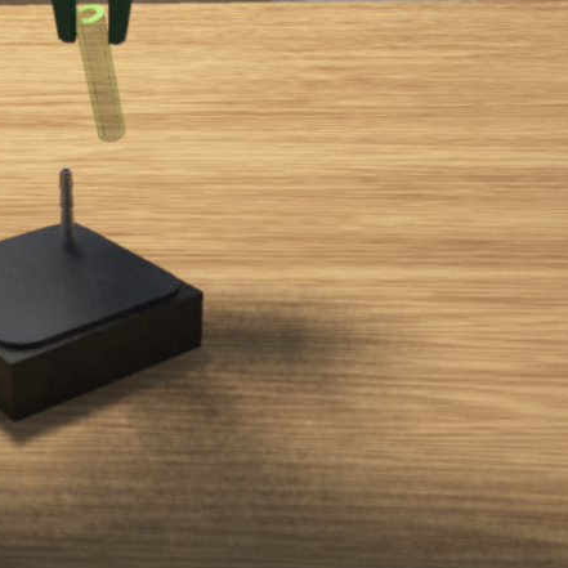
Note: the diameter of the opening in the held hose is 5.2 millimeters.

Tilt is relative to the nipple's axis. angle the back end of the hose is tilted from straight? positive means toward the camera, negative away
+19°

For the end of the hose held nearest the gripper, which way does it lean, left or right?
left

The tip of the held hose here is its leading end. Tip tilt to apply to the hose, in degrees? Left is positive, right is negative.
+9°

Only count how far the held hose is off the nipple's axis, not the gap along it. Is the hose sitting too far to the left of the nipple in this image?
No

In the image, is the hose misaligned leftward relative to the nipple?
No

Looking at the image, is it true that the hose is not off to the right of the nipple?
No

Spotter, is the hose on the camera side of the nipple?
No
